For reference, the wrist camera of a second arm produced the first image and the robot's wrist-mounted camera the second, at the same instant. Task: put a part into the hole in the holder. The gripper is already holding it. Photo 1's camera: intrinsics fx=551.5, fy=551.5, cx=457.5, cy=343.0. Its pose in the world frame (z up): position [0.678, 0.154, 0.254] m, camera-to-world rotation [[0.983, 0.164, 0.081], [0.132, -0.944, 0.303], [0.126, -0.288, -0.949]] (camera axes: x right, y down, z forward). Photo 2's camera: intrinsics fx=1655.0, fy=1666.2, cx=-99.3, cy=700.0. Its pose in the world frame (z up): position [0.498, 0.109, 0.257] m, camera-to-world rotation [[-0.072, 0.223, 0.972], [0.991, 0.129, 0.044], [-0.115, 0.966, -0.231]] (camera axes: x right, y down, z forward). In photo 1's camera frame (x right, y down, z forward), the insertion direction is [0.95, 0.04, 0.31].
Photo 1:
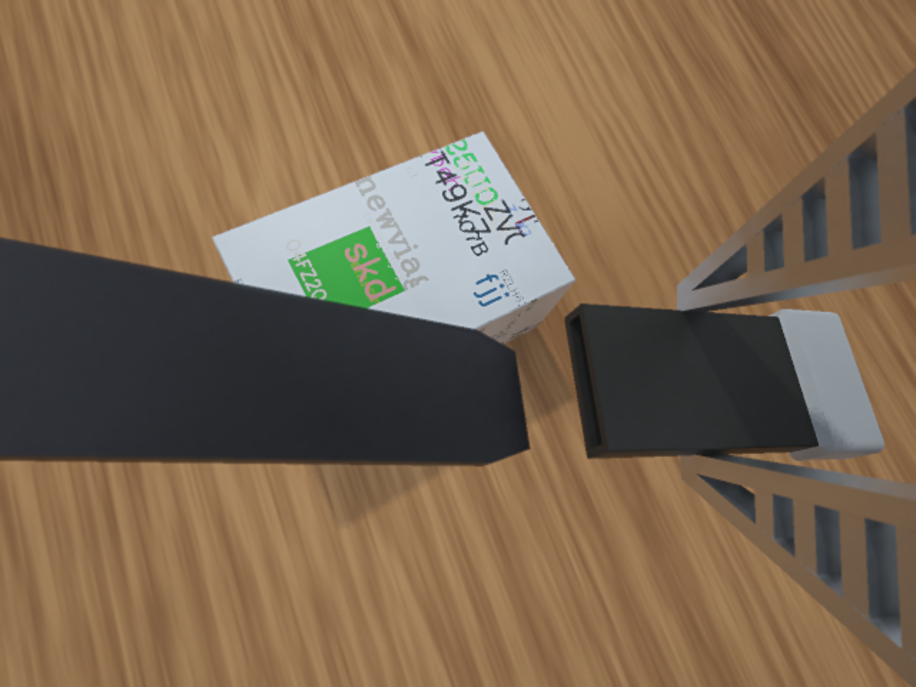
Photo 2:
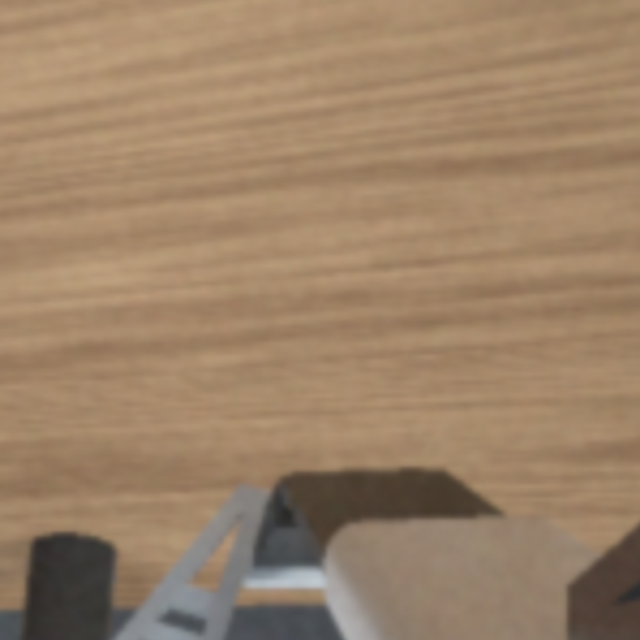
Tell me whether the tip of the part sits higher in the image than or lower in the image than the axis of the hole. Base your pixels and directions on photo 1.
lower
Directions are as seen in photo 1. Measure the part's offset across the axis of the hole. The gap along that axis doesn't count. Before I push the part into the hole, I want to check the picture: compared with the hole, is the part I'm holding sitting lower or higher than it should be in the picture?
lower
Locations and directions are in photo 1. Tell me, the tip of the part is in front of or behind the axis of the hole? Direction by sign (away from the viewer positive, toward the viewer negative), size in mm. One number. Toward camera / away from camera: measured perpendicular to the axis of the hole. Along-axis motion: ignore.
1
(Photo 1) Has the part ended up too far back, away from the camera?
Yes
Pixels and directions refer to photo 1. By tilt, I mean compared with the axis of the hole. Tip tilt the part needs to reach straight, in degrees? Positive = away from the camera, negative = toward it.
-18°
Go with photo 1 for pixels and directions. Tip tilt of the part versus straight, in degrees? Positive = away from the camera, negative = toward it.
+18°
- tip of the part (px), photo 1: (520, 399)
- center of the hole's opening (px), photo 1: (584, 379)
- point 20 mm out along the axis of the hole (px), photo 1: (464, 377)
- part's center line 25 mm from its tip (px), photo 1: (374, 384)
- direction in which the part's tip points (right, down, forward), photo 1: [0.81, 0.14, 0.58]
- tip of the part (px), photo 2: (354, 474)
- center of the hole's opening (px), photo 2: (365, 503)
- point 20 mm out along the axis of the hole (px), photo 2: (387, 475)
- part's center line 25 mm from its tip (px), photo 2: (380, 501)
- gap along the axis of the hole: 11 mm
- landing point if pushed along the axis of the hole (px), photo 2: (344, 489)
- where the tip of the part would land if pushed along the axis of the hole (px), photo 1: (581, 399)
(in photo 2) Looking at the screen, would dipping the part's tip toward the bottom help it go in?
Yes
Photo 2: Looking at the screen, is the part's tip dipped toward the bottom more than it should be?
No
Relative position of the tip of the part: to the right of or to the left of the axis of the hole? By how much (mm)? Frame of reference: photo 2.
3 mm left
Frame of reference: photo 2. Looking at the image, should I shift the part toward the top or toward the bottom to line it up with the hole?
Shift it toward the bottom of the image.
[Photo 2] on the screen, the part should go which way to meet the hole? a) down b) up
a
